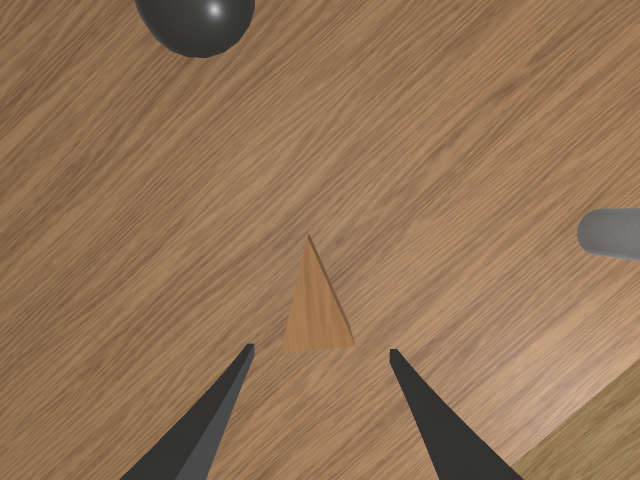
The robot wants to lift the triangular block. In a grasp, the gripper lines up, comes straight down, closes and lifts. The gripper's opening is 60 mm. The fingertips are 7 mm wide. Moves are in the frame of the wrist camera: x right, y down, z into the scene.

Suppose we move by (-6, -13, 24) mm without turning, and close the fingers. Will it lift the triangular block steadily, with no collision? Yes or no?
No

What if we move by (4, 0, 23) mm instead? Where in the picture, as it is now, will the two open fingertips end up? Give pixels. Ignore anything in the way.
(270, 334) and (387, 339)

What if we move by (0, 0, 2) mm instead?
(255, 347) and (388, 352)

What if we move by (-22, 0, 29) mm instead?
(224, 331) and (337, 335)

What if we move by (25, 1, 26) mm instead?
(311, 335) and (426, 339)

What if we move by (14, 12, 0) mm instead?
(286, 375) and (421, 380)

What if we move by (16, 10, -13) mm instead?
(288, 386) and (437, 391)

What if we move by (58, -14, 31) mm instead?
(374, 303) and (486, 308)
